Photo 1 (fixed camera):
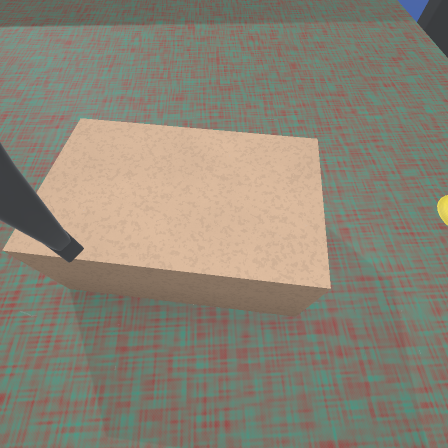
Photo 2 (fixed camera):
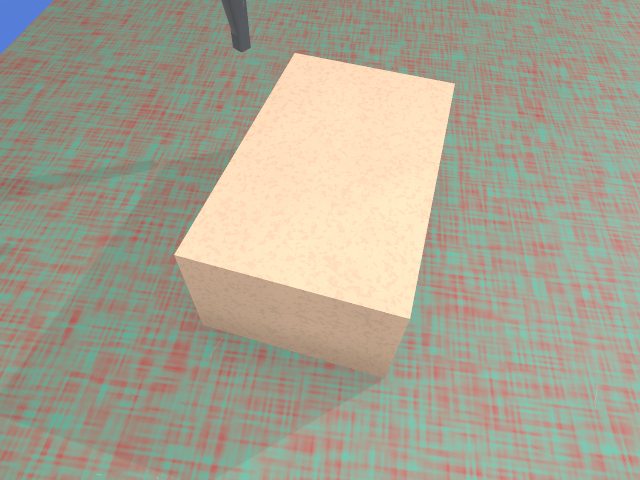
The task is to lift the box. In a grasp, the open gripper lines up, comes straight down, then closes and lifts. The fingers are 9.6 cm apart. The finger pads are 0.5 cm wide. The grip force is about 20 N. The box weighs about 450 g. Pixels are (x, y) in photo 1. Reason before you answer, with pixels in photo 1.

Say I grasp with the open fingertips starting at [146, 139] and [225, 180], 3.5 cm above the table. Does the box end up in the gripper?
Way in: a finger hits the box at [236, 144].
Answer: No
